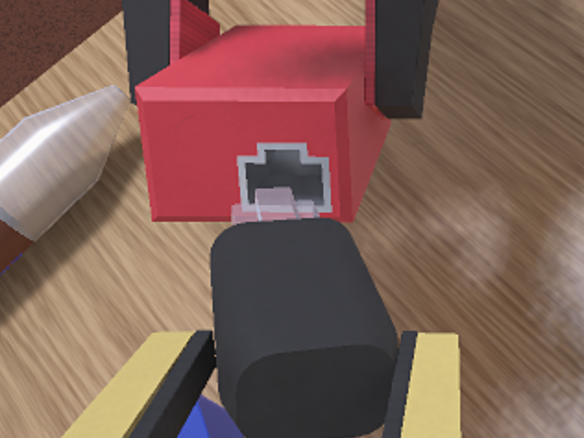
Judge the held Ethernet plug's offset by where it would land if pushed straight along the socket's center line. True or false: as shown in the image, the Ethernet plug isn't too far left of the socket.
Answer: True
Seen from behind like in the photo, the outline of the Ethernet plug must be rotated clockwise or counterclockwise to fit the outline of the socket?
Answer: counterclockwise
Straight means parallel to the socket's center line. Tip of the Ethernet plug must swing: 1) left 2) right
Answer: 2
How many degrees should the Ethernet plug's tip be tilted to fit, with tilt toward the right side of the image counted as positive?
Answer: 18.1°
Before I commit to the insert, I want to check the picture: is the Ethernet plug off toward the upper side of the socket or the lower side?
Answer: It's off toward the lower side in the picture.
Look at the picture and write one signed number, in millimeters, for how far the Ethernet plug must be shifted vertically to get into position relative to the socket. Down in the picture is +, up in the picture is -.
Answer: -1.6 mm
